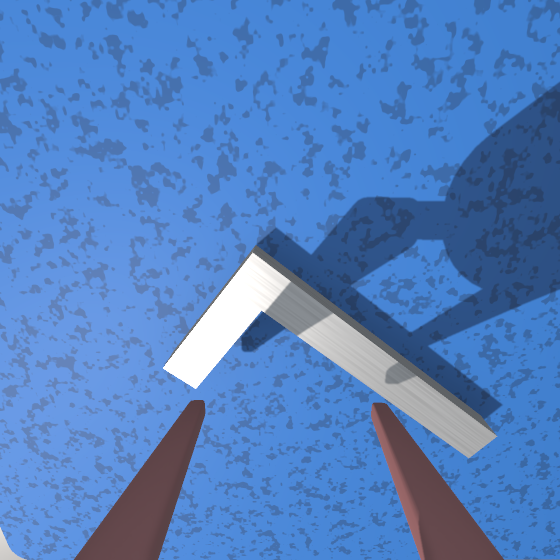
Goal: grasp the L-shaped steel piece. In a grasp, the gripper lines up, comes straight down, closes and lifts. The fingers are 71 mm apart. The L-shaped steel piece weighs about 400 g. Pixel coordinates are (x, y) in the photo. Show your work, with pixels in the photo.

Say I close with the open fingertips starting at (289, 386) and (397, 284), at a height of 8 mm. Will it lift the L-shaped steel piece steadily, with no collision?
Way in: clear.
The fingers overlap it by 7 mm from their tips.
Width at the pads: 17 mm
Once gripped, the pads press on it head-on.
Weight: about 400 g
Center of mass: (330, 351), 9 mm horizontally from the middle of where it's gripped
The pads can hold that.
Answer: Yes
